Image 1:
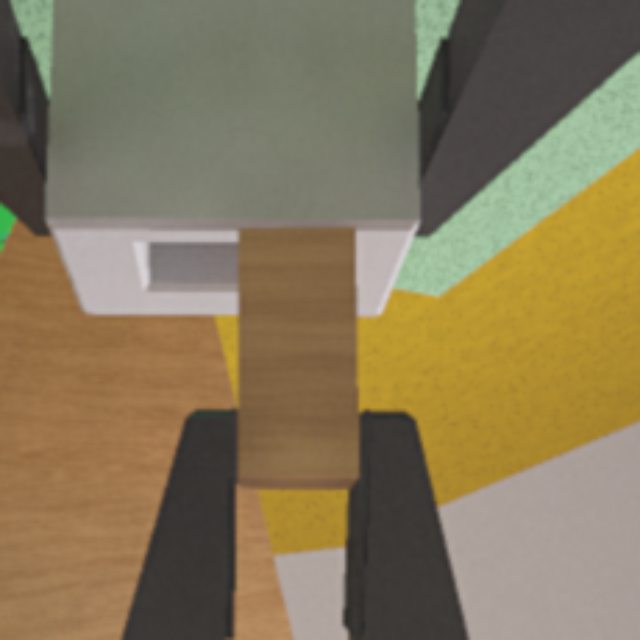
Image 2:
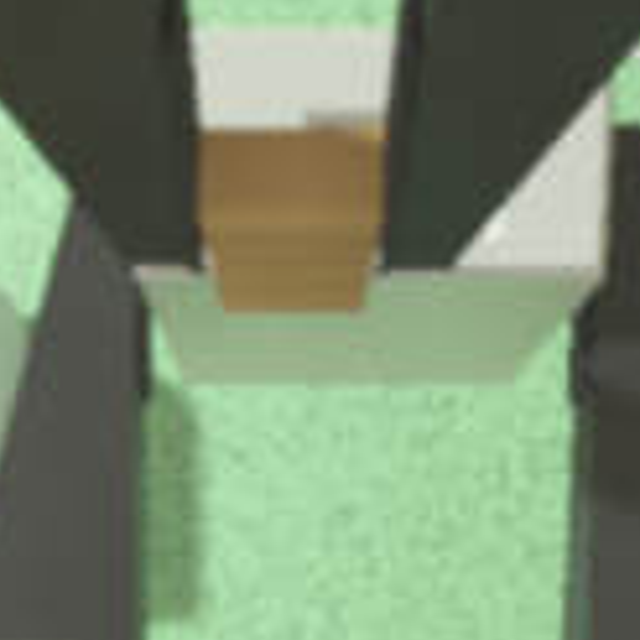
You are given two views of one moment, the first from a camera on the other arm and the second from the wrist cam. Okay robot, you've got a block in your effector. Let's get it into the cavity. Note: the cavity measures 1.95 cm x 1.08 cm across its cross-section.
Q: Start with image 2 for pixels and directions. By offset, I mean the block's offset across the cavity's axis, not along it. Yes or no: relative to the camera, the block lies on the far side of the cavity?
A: No

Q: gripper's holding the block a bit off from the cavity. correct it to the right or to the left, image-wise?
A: to the right

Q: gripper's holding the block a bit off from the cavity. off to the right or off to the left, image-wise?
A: to the left
